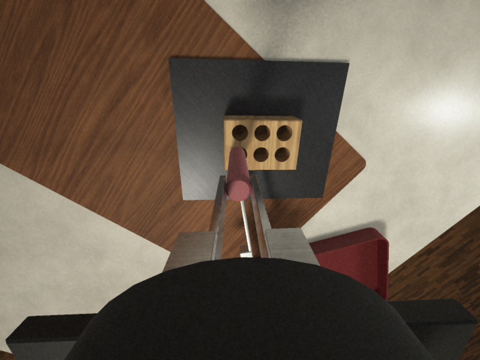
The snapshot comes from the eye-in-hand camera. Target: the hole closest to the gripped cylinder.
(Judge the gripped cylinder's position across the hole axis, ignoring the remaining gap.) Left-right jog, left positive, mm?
-2.4 mm
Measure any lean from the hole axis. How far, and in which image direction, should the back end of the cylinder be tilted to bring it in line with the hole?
2° to the right
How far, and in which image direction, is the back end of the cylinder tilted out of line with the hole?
2° to the left
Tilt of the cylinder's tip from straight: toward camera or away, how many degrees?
Away, 4°
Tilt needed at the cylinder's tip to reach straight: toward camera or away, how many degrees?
Toward, 4°
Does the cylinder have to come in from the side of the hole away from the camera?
No
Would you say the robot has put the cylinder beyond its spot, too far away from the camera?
No
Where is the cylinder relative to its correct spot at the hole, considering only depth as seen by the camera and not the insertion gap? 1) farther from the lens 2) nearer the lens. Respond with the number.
2
